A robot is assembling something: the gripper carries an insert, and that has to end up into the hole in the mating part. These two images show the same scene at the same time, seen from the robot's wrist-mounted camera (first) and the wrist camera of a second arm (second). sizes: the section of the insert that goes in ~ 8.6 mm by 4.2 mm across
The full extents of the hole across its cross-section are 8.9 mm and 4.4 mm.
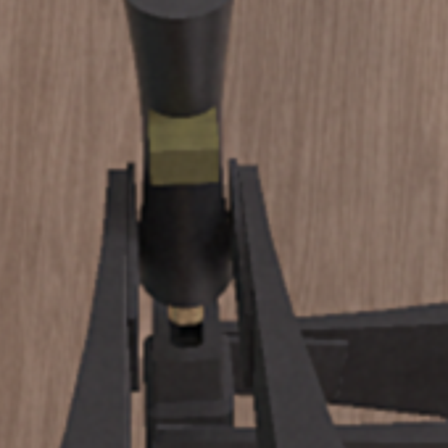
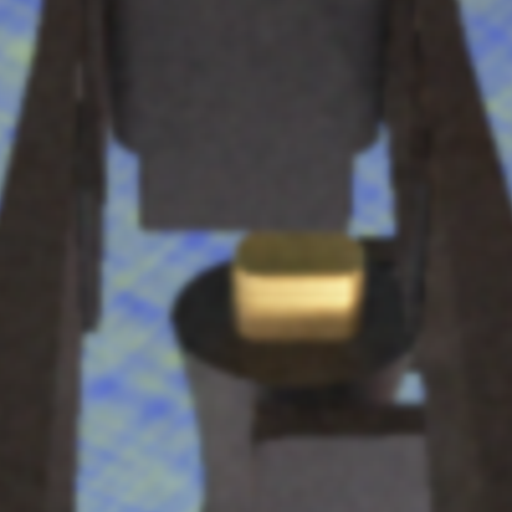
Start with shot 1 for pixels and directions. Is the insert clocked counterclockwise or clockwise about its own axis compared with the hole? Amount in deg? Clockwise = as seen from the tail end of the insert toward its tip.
0°
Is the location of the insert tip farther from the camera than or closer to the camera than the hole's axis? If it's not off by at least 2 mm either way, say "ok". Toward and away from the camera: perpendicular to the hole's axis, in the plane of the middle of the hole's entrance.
closer
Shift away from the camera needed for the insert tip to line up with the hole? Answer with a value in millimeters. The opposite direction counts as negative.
3.7
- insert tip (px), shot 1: (185,301)
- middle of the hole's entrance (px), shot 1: (186,325)
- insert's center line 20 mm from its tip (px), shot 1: (182,168)
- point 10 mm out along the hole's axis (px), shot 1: (185,265)
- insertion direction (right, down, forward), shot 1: [0.02, 0.78, 0.63]
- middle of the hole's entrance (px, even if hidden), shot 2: (244,181)
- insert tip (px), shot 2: (299,255)
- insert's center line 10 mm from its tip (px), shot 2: (295,352)
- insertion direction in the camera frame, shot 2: [0.00, -0.72, -0.69]
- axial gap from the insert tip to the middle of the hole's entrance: 7.2 mm
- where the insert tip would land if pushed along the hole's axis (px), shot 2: (302,179)
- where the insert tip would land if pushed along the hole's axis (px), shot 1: (186,344)
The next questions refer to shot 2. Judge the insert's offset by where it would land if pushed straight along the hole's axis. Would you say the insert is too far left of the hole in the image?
No
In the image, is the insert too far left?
No
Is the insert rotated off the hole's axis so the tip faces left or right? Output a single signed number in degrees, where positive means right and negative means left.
0
